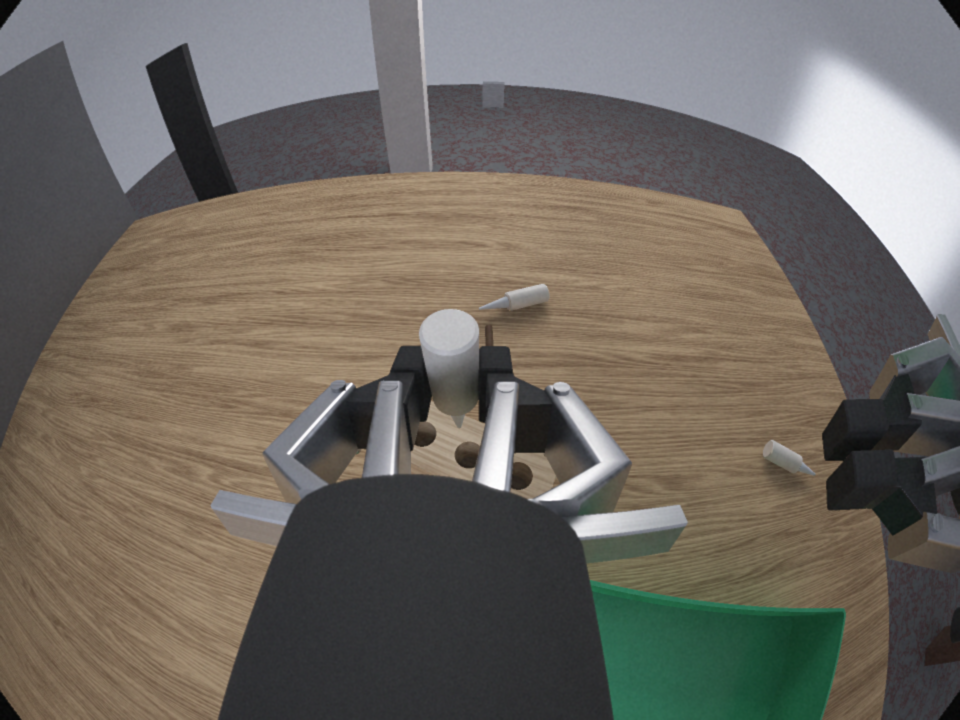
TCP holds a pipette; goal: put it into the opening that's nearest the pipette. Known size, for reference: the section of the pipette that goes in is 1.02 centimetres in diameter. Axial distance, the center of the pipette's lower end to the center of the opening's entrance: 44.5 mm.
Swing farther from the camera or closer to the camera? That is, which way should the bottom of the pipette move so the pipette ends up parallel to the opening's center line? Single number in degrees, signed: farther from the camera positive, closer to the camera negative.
0
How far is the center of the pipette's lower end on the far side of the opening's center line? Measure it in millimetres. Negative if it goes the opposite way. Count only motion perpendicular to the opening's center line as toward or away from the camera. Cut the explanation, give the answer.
-2.5
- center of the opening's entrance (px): [468, 454]
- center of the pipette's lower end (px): [459, 426]
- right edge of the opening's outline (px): [483, 453]
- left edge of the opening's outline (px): [454, 456]
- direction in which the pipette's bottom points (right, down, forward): [0.00, 0.57, 0.82]
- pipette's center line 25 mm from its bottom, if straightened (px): [456, 398]
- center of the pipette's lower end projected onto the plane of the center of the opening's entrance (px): [463, 459]
